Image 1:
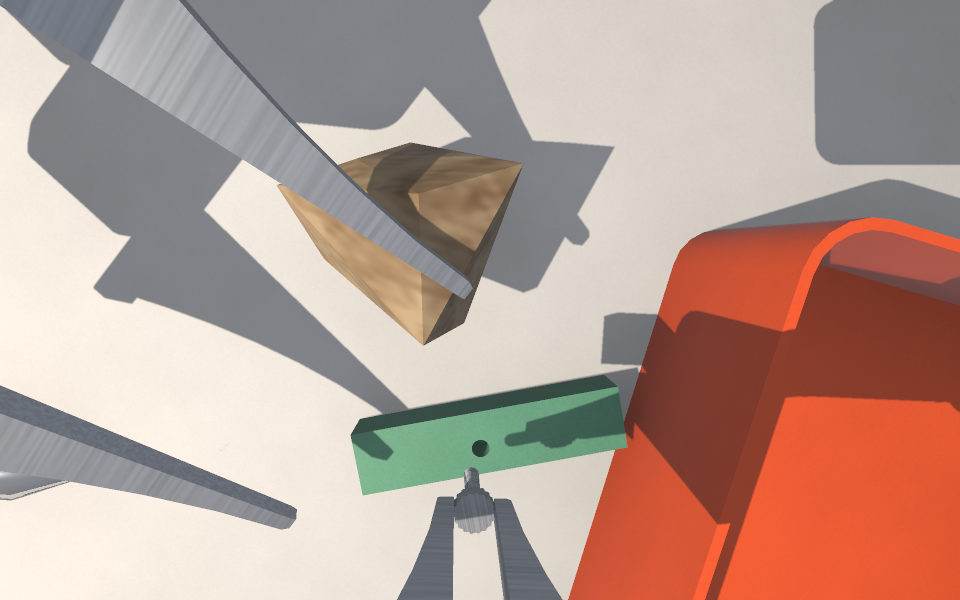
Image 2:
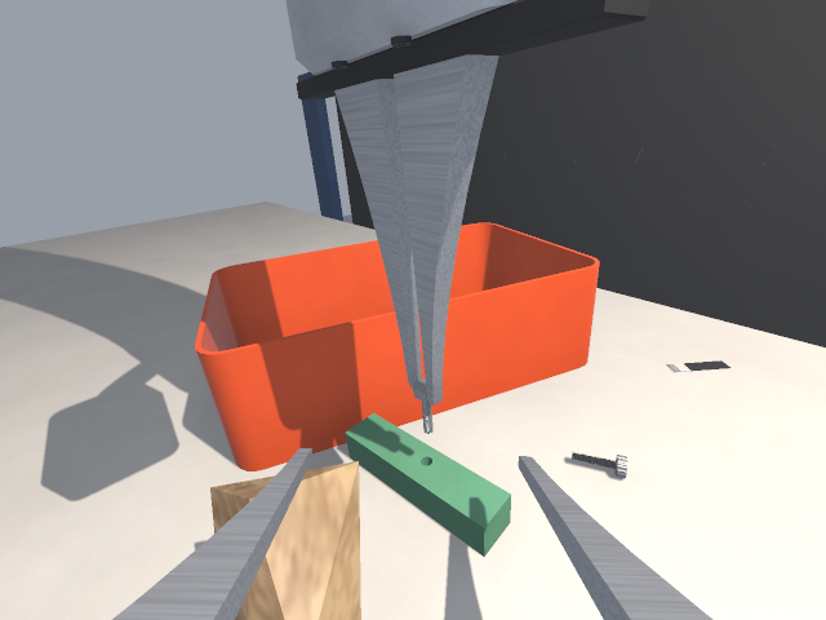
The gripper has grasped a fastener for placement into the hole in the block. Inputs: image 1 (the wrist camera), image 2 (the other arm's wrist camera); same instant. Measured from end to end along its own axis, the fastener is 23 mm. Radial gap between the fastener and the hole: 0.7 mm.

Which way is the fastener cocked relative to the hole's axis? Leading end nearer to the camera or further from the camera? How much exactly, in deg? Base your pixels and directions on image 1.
0°

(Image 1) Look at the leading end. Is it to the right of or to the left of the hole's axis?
left

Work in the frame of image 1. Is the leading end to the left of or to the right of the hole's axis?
left
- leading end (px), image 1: (471, 474)
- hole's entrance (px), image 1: (480, 448)
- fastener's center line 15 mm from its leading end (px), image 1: (473, 498)
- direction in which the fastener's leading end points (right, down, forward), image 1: [-0.02, -0.09, 1.00]
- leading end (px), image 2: (428, 430)
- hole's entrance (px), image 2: (426, 461)
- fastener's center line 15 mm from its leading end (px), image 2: (426, 401)
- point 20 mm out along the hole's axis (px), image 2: (423, 425)
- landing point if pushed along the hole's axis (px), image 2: (431, 465)
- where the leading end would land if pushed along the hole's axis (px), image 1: (469, 448)
